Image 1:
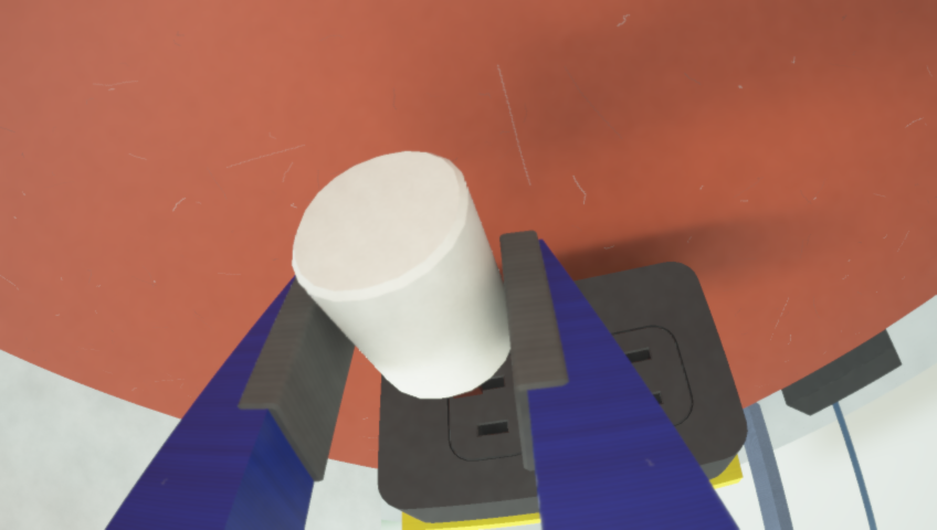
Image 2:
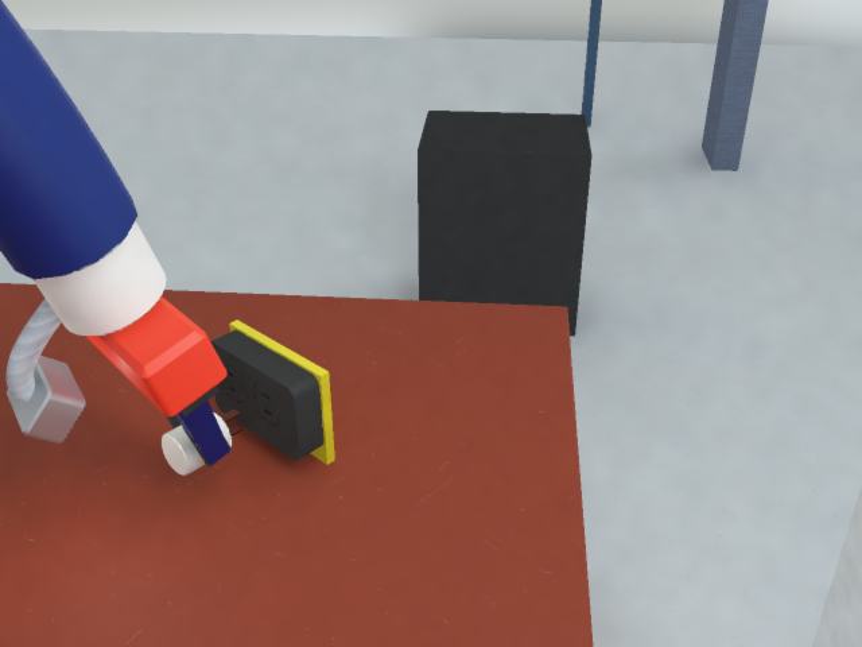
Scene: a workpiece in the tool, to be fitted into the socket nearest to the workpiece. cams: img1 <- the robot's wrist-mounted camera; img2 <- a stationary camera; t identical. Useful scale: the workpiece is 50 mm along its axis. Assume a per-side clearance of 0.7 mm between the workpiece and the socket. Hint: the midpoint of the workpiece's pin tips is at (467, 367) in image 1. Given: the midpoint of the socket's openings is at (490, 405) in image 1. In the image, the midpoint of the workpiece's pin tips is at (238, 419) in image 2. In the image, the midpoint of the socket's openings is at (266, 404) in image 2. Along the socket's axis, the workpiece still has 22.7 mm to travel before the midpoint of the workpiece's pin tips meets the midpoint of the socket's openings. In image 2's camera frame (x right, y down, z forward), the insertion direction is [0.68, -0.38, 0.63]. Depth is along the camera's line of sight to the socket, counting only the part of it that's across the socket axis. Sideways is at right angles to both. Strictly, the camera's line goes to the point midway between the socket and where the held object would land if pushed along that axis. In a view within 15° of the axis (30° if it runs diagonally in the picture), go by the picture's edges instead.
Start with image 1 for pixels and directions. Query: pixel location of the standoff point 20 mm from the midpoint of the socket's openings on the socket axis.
(471, 372)
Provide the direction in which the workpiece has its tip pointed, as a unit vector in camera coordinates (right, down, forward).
[0.27, 0.60, 0.75]
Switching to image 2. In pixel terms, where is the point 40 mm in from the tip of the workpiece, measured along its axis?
(187, 448)
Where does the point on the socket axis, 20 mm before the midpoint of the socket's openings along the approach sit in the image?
(242, 417)
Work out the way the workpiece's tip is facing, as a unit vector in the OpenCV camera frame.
[0.67, -0.38, 0.64]
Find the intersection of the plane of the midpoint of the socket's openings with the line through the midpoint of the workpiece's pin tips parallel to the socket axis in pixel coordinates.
(266, 404)
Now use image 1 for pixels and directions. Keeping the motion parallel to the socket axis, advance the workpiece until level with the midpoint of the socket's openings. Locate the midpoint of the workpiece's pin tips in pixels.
(490, 405)
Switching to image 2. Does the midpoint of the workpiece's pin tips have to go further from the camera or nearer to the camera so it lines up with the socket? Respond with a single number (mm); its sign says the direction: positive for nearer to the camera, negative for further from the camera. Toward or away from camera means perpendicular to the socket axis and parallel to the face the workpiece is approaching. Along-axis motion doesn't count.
-0.2
